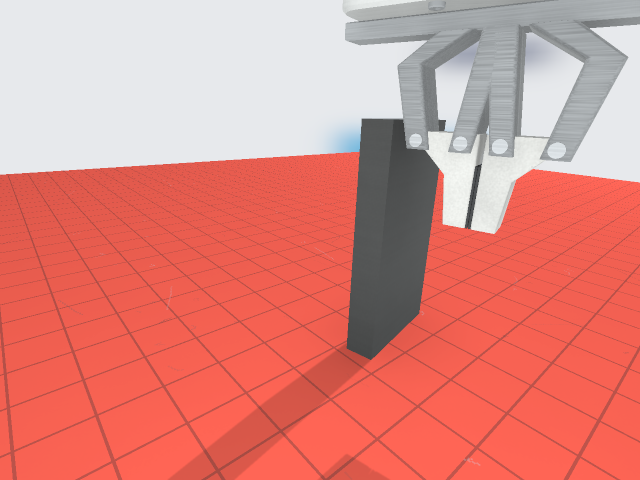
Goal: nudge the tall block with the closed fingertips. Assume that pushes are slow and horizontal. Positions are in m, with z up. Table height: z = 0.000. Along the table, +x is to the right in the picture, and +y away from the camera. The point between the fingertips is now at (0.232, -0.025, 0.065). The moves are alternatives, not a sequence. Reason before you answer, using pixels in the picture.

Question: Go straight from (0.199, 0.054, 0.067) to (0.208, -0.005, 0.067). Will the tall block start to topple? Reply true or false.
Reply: Center of mass: (396, 234)
Path: (358, 177) to (393, 203)
The push is 0.067 m up, and the edge of the base is 0.008 m past the center of mass.
Tipping takes table friction over about 0.1, and most tables have more.
Answer: true

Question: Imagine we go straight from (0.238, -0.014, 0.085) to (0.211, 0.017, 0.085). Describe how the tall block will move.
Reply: Center of mass: (396, 234)
Path: (484, 164) to (395, 153)
The push is 0.085 m up, and the edge of the base is 0.006 m past the center of mass.
Tipping takes table friction over about 0.1, and most tables have more.
Answer: It starts to tip over.
